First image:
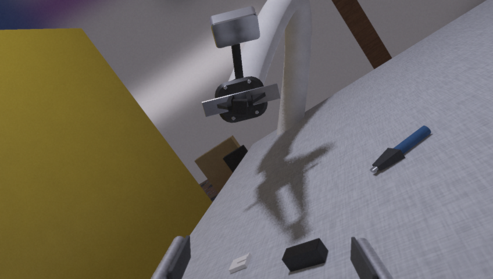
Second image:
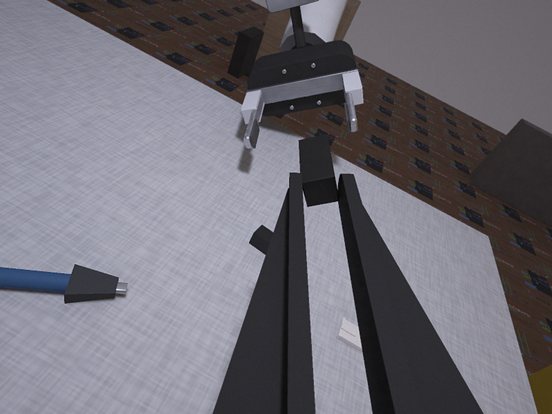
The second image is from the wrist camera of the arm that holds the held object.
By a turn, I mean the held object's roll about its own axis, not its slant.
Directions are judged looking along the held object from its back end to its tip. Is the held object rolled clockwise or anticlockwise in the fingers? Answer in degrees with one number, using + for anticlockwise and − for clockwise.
15

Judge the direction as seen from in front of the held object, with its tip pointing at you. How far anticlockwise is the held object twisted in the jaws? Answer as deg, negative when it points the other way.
-15

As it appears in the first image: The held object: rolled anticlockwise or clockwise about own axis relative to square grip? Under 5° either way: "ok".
Clockwise

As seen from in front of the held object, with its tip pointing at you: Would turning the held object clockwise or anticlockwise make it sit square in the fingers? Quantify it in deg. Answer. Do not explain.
Anticlockwise, 15°
